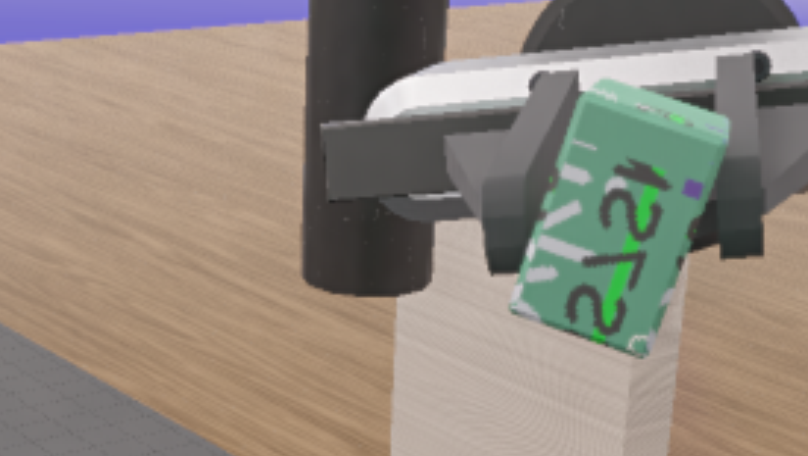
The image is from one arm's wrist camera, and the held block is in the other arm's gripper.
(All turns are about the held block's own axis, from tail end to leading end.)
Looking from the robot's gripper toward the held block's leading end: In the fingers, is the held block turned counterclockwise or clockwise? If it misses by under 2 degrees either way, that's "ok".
Counterclockwise
